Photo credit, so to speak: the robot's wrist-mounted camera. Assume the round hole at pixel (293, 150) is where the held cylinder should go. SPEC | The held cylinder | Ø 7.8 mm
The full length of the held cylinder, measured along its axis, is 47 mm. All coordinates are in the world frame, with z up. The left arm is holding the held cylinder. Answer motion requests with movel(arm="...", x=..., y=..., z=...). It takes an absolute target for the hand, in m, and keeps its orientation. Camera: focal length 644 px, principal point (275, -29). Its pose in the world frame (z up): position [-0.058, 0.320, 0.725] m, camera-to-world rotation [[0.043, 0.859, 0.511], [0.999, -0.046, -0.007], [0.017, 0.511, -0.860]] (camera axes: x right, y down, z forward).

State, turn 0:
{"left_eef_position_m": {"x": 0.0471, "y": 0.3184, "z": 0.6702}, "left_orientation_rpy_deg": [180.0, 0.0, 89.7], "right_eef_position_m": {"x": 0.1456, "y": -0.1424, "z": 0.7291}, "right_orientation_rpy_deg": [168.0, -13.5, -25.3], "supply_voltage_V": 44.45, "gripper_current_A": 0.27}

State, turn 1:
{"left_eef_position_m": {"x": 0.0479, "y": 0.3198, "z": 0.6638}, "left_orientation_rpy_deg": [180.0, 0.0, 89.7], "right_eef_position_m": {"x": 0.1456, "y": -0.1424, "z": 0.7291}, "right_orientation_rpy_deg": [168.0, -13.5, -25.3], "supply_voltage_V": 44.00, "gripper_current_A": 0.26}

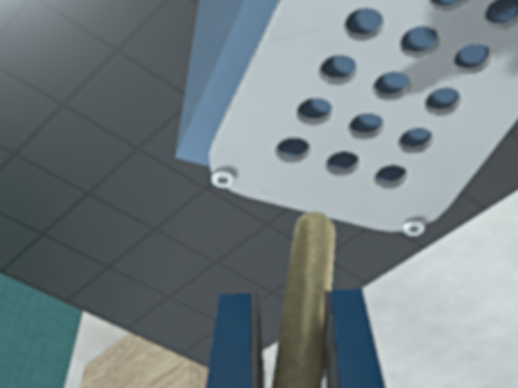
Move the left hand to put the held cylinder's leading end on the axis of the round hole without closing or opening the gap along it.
movel(arm="left", x=0.0535, y=0.3160, z=0.6638)
